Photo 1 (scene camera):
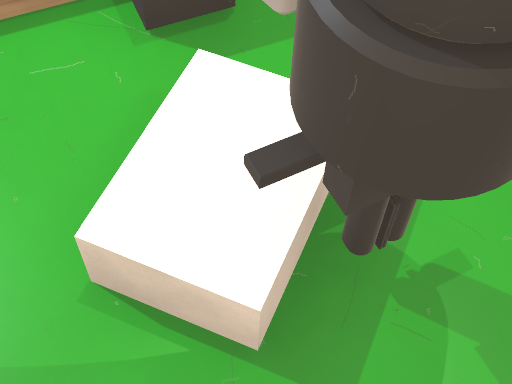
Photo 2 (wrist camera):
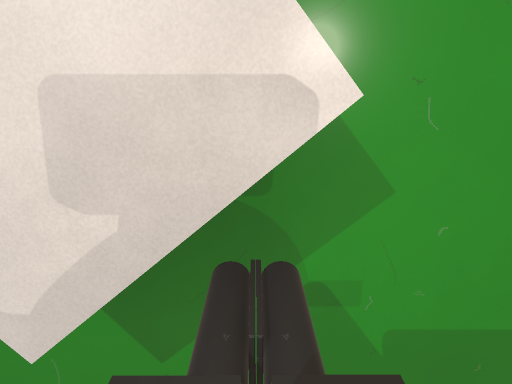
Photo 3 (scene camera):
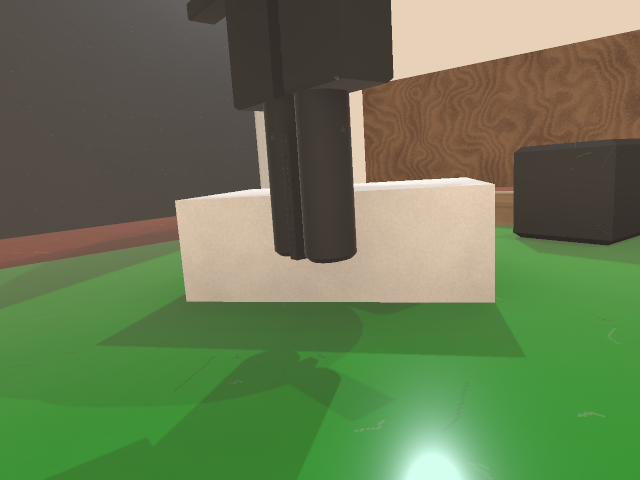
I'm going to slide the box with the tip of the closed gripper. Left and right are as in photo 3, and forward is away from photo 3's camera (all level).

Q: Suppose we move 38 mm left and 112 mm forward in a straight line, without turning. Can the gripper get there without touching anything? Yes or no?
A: No
